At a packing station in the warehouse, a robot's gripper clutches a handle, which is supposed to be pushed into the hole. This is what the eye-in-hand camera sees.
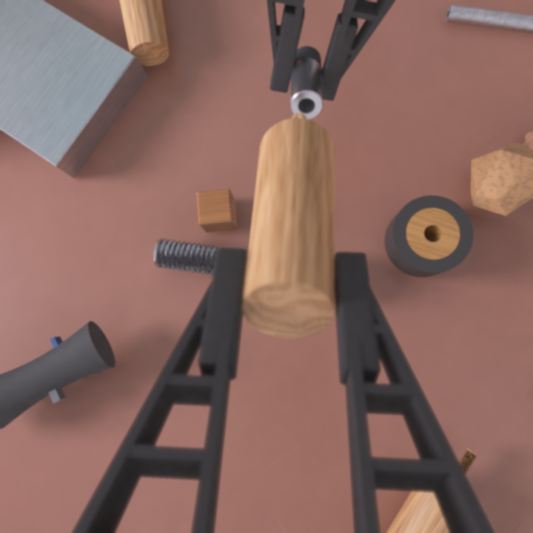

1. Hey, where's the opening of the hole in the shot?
(306, 105)

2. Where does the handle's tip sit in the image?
(299, 120)

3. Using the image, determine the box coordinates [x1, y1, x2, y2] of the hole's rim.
[297, 98, 315, 113]

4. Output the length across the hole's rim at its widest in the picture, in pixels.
18

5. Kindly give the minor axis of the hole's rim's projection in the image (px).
15

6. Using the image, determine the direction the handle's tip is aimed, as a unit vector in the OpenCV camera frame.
[0.08, -0.72, 0.69]

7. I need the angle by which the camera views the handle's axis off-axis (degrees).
28

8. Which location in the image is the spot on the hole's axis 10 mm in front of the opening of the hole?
(306, 122)

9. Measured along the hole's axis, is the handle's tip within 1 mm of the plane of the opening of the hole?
no

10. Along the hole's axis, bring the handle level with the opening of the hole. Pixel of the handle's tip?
(299, 106)

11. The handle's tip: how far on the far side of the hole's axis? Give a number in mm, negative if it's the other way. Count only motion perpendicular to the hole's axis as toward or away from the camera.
+0.2

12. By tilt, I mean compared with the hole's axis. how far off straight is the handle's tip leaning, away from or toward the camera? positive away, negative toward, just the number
+7°

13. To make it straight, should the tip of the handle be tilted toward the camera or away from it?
The tip should be tilted 7° toward the camera.

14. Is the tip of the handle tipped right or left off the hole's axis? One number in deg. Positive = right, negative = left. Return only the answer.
+1

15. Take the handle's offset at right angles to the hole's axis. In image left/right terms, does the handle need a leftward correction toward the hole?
No

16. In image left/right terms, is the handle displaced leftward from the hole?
Yes
